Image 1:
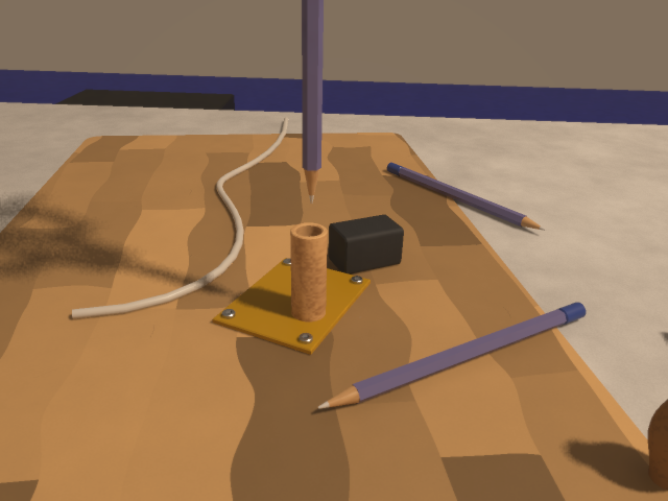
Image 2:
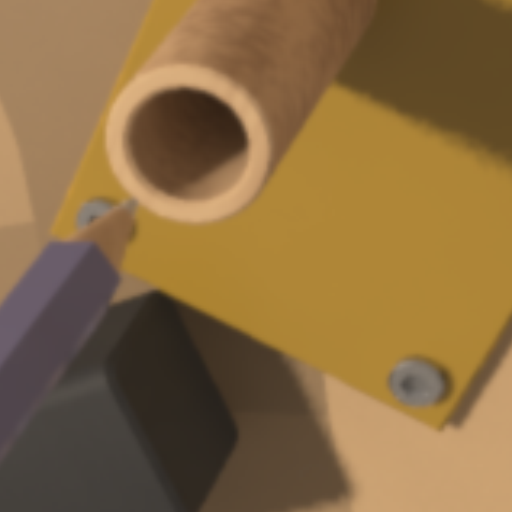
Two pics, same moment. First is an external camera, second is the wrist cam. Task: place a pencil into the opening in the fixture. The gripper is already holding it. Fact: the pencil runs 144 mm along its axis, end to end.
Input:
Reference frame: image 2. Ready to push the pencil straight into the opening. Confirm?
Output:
Yes. It's lined up and straight, so push it straight in.
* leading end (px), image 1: [311, 203]
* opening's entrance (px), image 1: [308, 230]
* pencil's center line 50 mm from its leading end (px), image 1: [312, 83]
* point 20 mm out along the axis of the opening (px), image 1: [309, 187]
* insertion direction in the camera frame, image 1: [-0.02, 0.88, 0.47]
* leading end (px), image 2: [134, 201]
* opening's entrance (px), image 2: [187, 147]
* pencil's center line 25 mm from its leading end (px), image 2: [41, 325]
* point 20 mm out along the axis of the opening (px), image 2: [122, 236]
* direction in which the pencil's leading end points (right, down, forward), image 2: [0.45, -0.49, 0.75]
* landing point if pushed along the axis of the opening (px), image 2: [176, 144]
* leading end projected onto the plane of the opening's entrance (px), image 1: [311, 230]
